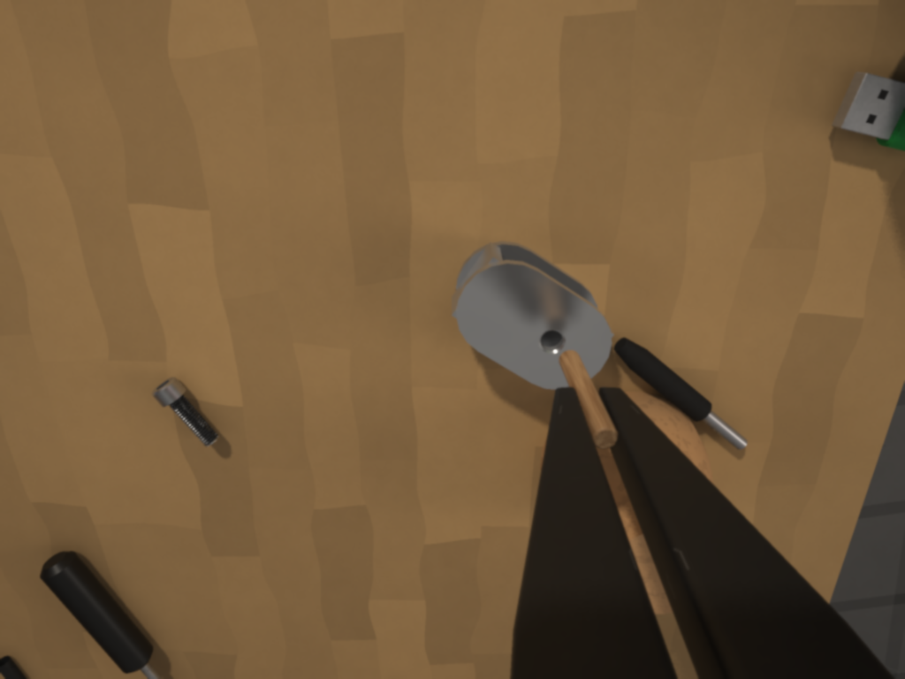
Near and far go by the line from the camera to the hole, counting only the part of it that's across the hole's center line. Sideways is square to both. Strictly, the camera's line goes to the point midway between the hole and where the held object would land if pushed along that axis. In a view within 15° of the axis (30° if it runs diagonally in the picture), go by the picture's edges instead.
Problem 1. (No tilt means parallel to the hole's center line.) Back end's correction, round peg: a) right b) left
b

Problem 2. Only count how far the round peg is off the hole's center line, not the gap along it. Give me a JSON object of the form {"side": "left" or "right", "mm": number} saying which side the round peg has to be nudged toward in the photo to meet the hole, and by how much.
{"side": "left", "mm": 2.4}

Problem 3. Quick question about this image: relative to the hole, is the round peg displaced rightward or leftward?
It's displaced rightward.
